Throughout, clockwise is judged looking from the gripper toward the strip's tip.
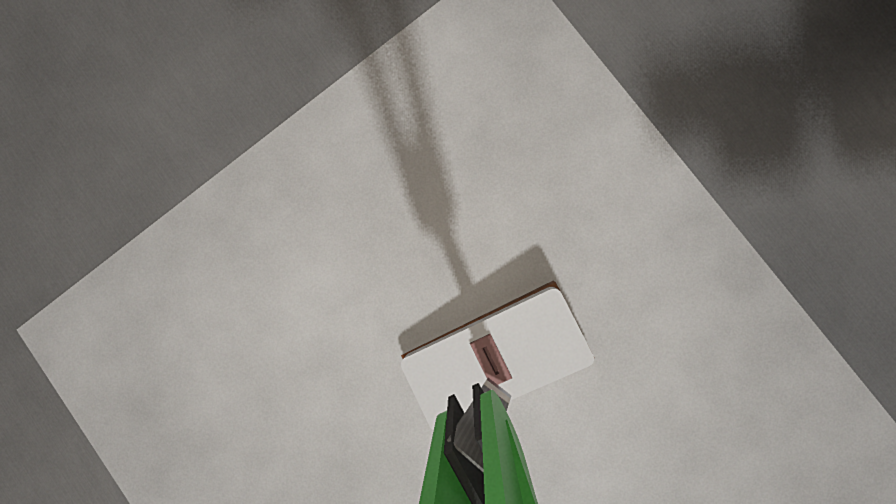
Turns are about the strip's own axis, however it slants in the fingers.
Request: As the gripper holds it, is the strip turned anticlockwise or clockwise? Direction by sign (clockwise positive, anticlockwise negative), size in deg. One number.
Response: -29
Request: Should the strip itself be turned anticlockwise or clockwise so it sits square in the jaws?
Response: Clockwise
